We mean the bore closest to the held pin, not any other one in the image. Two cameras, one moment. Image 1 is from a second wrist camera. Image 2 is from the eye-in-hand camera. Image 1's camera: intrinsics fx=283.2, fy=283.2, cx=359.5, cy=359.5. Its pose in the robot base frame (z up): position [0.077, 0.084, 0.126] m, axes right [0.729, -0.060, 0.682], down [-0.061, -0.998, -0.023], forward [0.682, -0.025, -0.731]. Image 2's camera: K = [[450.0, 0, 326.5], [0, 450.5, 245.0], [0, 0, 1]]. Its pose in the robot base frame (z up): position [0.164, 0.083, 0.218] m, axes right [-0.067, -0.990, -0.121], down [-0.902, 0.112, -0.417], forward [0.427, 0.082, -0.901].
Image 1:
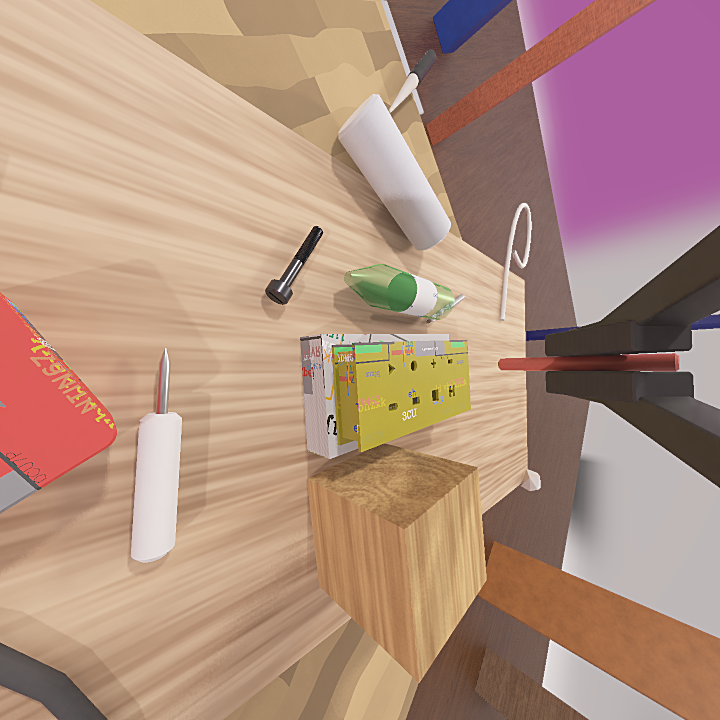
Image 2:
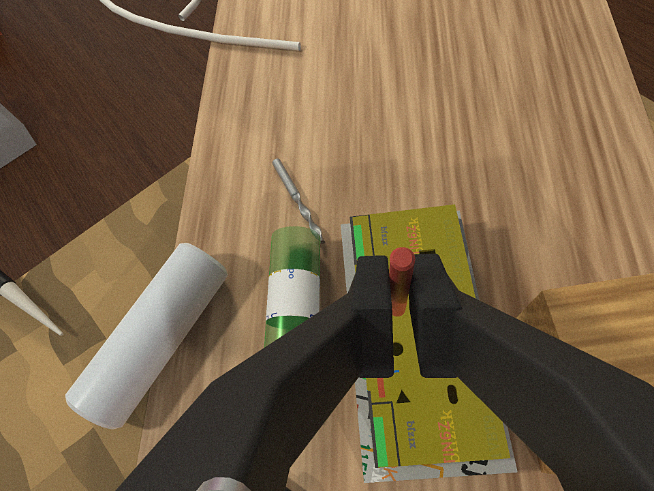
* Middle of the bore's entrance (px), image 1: (414, 365)
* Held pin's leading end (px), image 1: (500, 364)
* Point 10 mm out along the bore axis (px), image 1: (430, 365)
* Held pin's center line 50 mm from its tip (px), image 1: (669, 362)
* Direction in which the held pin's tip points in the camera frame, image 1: [-0.62, 0.03, 0.79]
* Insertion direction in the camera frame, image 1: [-0.68, 0.02, 0.73]
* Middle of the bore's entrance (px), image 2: (396, 348)
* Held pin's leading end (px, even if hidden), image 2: (397, 308)
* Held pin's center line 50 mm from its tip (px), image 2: (402, 260)
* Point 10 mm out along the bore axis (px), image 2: (396, 343)
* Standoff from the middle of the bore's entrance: 42.9 mm
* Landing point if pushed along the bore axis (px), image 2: (395, 339)
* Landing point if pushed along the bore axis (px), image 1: (418, 365)
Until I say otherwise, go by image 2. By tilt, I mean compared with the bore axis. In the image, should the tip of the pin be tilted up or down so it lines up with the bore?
down
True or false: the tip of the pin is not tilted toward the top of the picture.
False
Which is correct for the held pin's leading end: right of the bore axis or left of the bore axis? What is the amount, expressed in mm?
Left, 0.3 mm
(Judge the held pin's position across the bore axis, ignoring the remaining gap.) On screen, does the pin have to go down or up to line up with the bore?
Down
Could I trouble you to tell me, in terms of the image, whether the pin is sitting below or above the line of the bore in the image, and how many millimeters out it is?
Above, 3.7 mm
